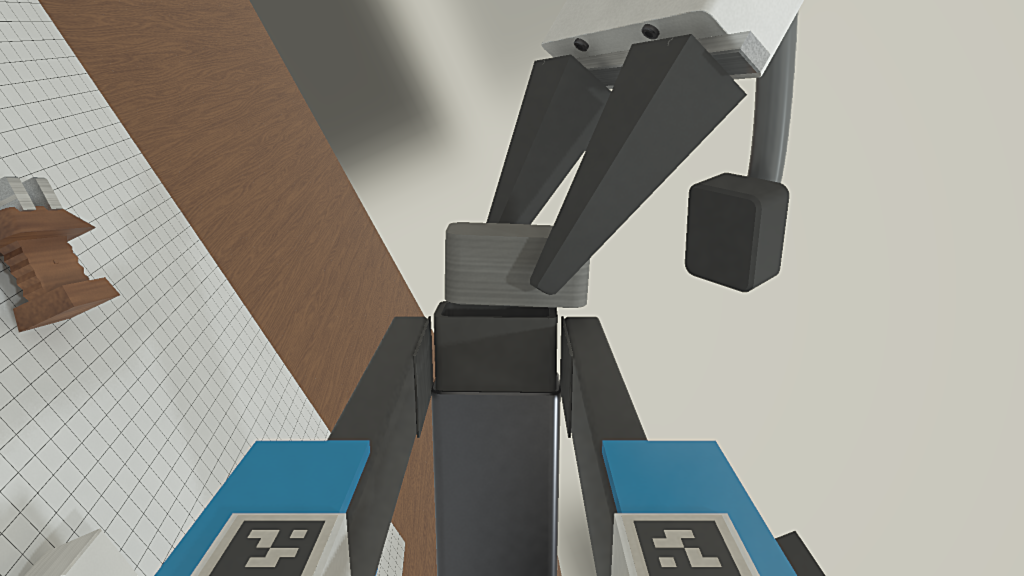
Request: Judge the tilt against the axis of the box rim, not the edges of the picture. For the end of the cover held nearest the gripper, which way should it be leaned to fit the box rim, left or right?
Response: left
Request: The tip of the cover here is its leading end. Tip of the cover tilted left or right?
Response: Left
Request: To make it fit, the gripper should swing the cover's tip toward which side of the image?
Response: Right
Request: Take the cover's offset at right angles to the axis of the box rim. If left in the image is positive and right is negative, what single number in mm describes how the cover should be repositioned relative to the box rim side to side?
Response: +5.7 mm
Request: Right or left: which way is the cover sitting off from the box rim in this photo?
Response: right
